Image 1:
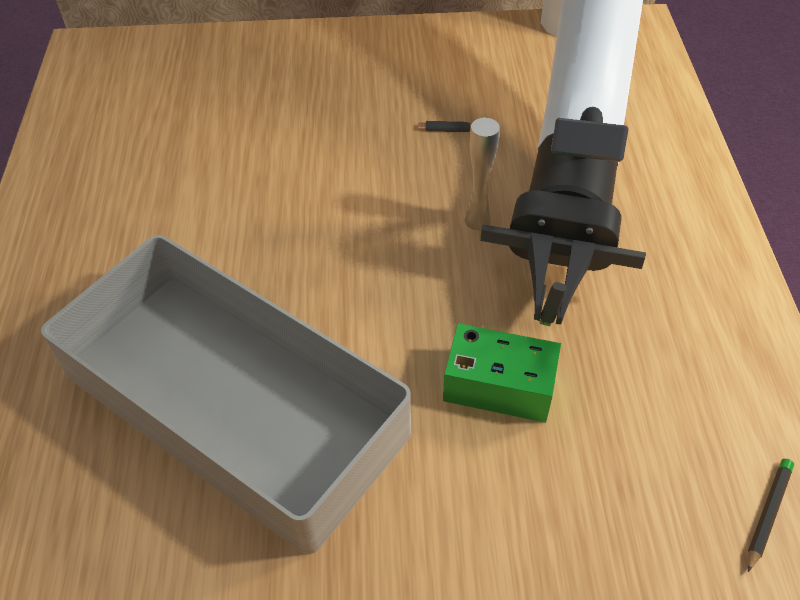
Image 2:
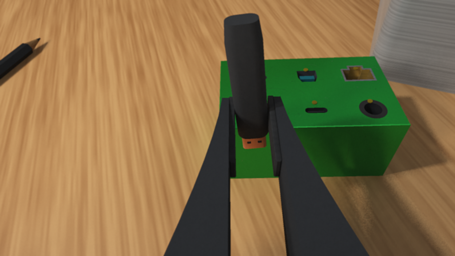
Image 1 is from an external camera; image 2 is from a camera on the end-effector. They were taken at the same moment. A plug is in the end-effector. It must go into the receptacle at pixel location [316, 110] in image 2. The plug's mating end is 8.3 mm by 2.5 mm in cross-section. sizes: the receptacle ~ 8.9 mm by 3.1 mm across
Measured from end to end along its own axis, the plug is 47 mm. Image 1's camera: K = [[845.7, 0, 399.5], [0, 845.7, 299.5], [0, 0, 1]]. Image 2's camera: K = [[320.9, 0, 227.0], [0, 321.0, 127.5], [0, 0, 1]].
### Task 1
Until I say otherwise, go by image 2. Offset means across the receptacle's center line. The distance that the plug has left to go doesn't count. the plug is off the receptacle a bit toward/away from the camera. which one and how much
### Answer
toward, 25.4 mm
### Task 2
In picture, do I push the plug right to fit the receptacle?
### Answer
Yes
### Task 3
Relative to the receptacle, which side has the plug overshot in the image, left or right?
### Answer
Left
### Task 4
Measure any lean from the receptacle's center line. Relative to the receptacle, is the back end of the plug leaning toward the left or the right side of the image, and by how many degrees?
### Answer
Toward the left side, 6 degrees
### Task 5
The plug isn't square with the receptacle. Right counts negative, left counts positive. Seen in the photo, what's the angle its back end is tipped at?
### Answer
6°
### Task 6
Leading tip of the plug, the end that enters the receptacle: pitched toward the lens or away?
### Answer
Toward the lens
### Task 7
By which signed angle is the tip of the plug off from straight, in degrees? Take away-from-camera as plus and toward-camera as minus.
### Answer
-3°
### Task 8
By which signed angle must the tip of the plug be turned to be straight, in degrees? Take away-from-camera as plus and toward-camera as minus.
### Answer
+3°
